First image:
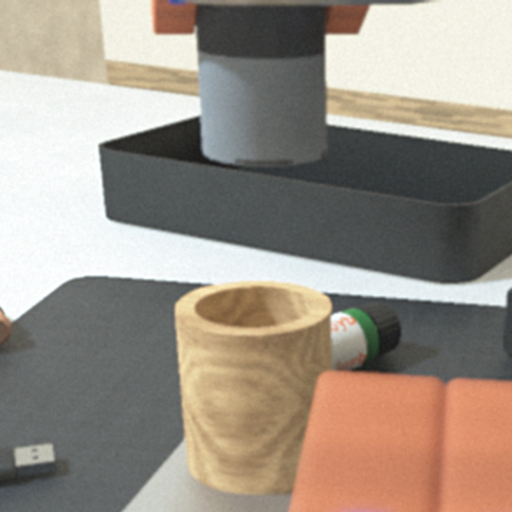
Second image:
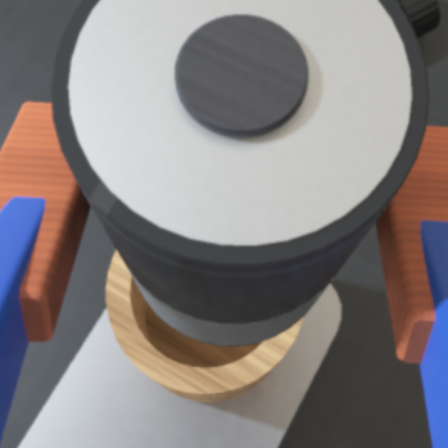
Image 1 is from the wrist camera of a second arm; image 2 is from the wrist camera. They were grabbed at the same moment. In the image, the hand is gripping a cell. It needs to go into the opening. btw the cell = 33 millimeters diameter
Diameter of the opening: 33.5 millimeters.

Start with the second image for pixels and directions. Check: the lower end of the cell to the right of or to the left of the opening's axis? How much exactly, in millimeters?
Right, 4.9 mm
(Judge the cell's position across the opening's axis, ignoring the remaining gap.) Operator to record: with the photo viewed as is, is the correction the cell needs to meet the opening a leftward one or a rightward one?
Leftward
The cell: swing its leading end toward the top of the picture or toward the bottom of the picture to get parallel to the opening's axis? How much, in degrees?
0°
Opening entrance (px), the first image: (254, 306)
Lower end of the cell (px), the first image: (265, 152)
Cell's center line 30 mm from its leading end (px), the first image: (261, 35)
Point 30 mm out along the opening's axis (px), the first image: (249, 202)
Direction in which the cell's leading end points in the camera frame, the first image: [-0.04, 0.89, 0.44]
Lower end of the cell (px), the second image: (232, 243)
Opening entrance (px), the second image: (206, 288)
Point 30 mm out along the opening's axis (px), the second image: (203, 258)
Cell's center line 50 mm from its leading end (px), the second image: (238, 126)
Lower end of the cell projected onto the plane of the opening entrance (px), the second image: (229, 290)
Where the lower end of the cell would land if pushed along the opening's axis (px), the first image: (271, 304)
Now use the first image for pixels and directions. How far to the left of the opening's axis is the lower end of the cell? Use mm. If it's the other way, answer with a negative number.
-4.9
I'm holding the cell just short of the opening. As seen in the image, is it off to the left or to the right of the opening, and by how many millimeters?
To the right, 4.9 mm
